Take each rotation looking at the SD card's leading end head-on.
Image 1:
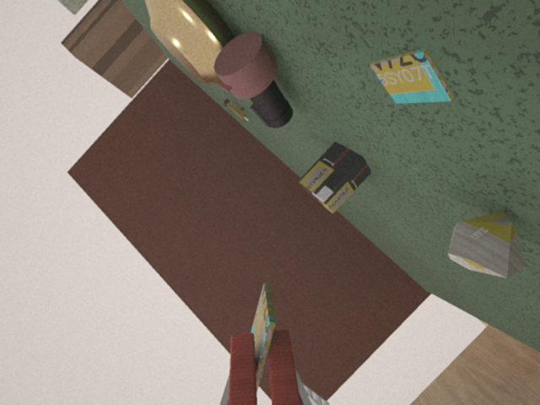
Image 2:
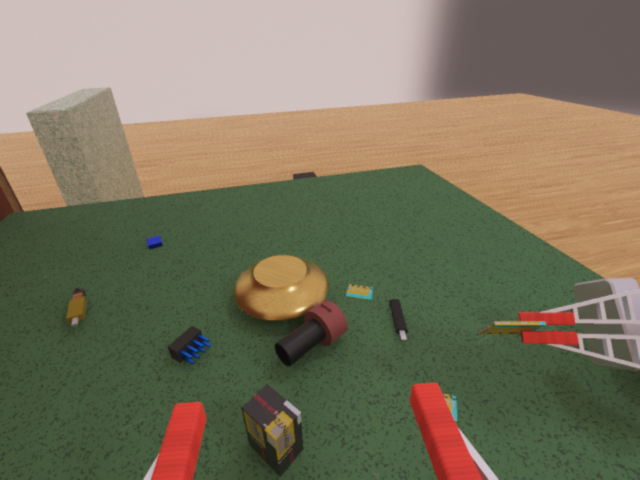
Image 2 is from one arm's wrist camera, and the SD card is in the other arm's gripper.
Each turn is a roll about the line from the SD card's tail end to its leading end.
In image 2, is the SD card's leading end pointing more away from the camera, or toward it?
toward
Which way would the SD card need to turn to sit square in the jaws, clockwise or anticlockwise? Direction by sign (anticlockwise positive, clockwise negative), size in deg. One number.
-18
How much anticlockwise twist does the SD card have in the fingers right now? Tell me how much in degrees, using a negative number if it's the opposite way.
18
